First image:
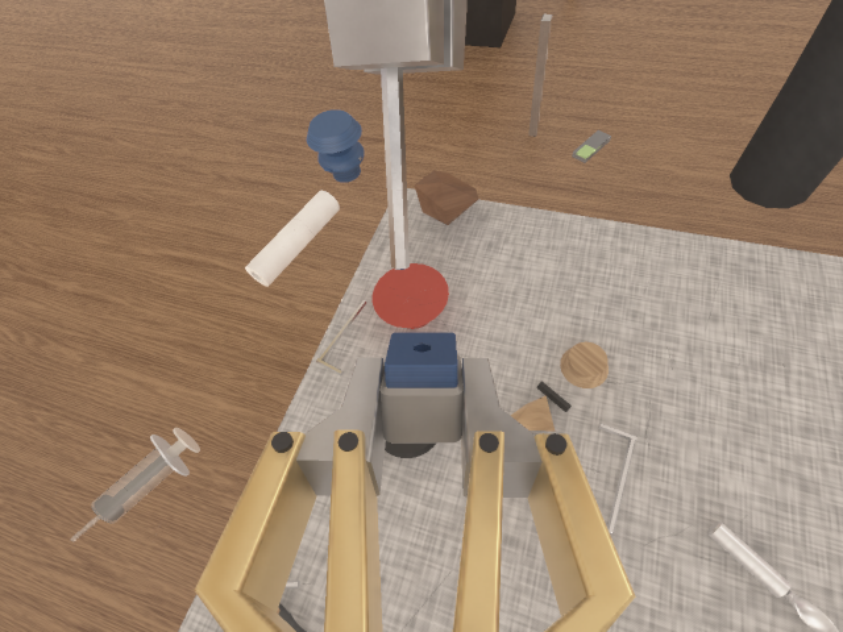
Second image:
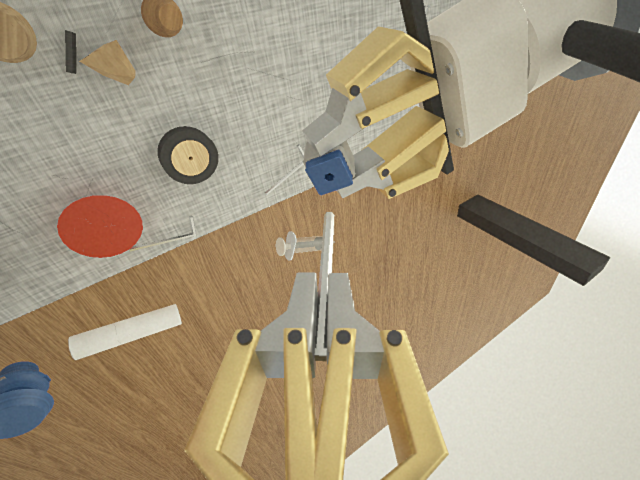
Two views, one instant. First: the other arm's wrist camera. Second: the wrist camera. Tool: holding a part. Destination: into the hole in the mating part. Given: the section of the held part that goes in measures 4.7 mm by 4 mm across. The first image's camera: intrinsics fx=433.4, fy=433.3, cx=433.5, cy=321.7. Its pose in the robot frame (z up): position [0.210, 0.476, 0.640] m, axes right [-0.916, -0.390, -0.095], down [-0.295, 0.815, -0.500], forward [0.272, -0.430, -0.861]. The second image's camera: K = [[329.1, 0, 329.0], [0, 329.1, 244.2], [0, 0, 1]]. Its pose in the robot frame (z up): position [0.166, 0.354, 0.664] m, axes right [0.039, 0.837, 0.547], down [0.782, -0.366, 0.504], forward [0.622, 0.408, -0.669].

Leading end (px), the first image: (400, 267)
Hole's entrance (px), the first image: (422, 347)
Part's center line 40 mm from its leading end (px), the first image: (392, 87)
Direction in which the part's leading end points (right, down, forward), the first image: [0.01, 0.92, 0.38]
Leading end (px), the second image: (329, 214)
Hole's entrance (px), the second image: (329, 177)
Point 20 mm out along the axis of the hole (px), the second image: (328, 203)
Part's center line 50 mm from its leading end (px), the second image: (323, 308)
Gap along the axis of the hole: 22 mm
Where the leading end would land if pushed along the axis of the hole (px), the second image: (330, 186)
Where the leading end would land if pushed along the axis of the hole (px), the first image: (403, 344)
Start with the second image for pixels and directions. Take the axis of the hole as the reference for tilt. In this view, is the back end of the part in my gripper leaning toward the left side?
Yes
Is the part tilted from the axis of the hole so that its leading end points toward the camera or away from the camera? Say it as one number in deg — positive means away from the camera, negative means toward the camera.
-1.2
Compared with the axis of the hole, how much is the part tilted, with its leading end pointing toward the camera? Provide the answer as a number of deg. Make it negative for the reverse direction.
1.2
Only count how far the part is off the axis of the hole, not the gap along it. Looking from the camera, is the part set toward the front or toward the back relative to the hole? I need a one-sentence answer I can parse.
It is set toward the back.
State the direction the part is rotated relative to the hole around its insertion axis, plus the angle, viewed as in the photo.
clockwise, 22.7°
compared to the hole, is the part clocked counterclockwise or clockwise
clockwise
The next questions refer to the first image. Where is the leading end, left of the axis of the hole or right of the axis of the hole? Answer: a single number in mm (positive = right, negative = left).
-5
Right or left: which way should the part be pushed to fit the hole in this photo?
It should be pushed to the right.
